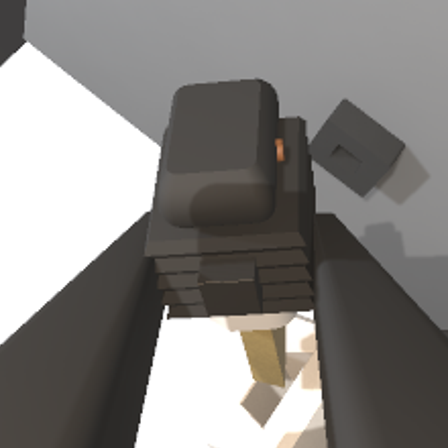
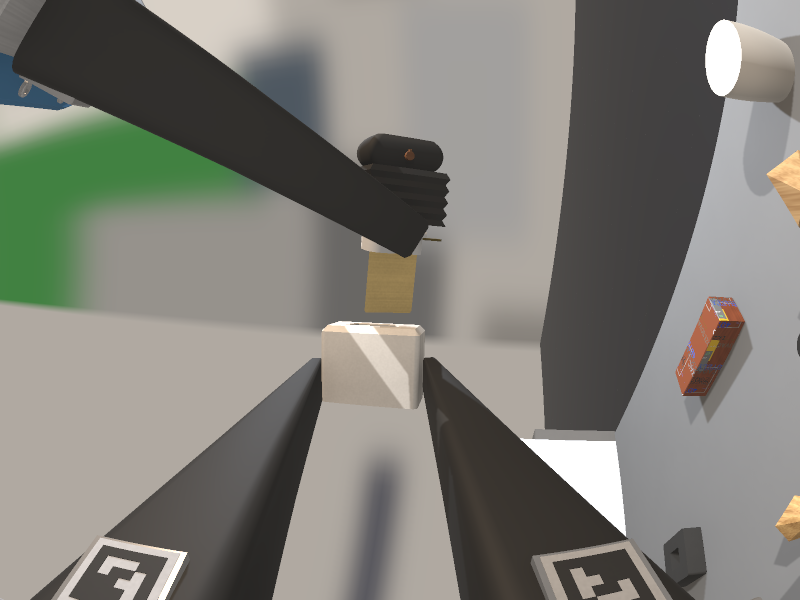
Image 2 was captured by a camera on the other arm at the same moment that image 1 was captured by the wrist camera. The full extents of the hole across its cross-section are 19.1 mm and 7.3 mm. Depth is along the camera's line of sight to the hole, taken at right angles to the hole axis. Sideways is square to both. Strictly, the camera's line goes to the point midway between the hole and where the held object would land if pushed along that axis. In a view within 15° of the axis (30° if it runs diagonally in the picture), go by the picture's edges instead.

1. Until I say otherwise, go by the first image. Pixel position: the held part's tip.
(270, 353)

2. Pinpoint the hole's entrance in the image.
(273, 382)

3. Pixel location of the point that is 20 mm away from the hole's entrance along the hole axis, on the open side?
(242, 326)

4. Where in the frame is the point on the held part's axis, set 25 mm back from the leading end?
(250, 274)

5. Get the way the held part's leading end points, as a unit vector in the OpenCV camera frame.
[0.10, 0.76, 0.64]

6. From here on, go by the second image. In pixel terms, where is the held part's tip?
(385, 310)

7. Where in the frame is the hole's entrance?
(374, 324)

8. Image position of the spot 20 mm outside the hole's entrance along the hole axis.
(376, 268)

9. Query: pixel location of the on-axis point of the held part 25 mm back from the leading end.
(391, 241)

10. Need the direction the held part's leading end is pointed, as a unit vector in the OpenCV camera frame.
[-0.09, 0.98, 0.18]

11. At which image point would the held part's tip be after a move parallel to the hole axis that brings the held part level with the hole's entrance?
(384, 324)

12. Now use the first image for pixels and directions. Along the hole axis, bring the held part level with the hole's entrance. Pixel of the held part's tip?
(277, 367)

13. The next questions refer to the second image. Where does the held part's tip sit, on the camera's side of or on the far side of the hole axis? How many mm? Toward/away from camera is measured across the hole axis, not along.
0 mm

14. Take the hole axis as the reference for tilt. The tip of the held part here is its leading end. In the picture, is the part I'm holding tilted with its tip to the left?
Yes

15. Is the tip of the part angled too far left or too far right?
Too far left

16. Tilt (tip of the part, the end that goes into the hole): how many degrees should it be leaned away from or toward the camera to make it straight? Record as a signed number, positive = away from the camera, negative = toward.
-7.7°

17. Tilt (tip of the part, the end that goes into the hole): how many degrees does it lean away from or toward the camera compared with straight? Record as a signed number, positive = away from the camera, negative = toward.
7.7°

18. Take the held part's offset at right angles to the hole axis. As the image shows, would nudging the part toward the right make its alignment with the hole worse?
Yes

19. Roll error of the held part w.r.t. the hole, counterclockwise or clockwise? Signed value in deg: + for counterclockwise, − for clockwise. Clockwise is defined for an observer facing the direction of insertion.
31.7

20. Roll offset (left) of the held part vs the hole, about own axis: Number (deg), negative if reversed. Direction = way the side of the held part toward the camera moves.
-31.7

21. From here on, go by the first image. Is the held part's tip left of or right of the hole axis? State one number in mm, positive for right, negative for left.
2
